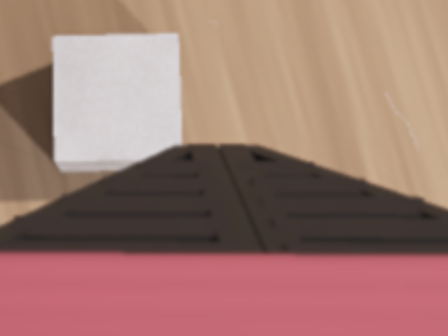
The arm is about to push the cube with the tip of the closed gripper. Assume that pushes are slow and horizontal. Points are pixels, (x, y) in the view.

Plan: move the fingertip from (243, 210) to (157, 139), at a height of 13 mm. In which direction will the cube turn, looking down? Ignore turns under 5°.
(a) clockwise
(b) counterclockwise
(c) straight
c
